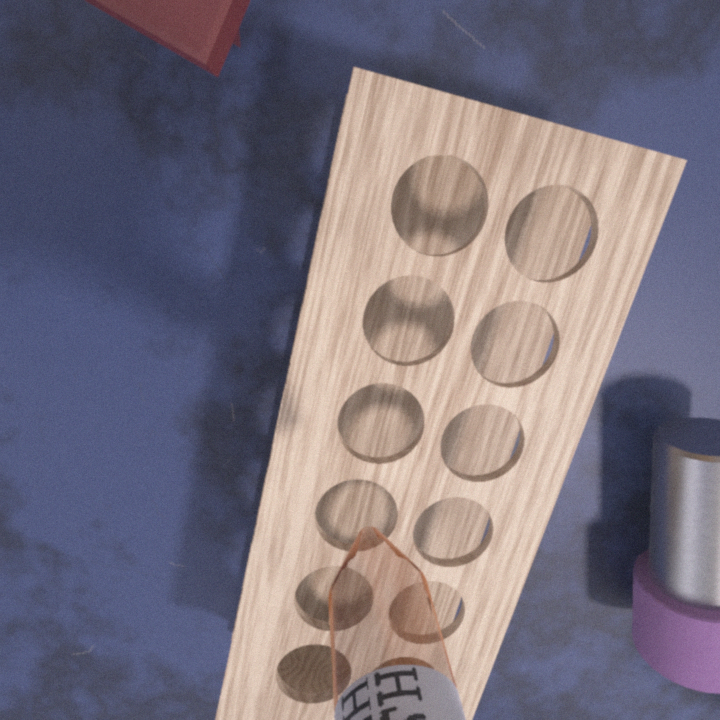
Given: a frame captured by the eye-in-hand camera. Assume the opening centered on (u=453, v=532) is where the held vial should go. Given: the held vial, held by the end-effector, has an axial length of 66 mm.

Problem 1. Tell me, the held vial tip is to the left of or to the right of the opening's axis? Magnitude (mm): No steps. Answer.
left, 16.5 mm
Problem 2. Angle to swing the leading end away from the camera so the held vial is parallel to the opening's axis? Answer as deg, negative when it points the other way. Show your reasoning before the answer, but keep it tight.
Leading end at (368, 535)
30 mm back along its center line: (394, 693)
If it were straight, that would be at (388, 680)
The difference has a component of 14.7 px further from the camera
At about 6.17 px/mm, that's 14.7 / 6.17 = 2.4 mm
Its back end leans asin(2.4 / 30) = 5° that way, so its leading end points nearer to the camera
So: 5
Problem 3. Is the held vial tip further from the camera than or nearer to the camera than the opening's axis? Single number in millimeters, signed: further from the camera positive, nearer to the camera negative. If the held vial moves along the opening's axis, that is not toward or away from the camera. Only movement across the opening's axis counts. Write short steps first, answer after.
Leading end at (368, 535), opening at (453, 532)
Gap along the axis ≈ 25.9 mm
Pushed straight in, it lands at (359, 464)
Its miss has a component of 90.2 px nearer to the camera
Scale that way ≈ 3.82 px/mm
Offset = 90.2 / 3.82 = 23.6 mm
So: -23.6
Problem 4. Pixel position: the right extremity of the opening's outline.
(492, 522)
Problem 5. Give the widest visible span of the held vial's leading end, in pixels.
22 px
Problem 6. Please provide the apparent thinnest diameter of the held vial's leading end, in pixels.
17 px
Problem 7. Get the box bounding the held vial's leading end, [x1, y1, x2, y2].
[358, 526, 379, 543]
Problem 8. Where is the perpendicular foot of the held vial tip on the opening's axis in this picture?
(484, 615)
